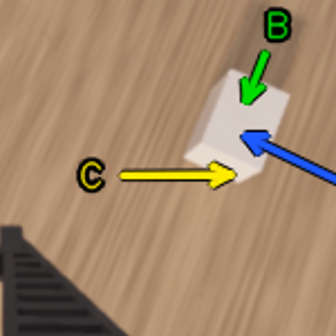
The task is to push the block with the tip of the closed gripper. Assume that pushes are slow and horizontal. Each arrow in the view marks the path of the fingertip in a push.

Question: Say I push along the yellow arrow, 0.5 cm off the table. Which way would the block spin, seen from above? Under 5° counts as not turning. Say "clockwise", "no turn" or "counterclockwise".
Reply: counterclockwise

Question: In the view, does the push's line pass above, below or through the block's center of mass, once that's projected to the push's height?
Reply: Below it

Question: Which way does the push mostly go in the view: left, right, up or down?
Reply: right

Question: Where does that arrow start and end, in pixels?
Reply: From (123, 175) to (230, 174)
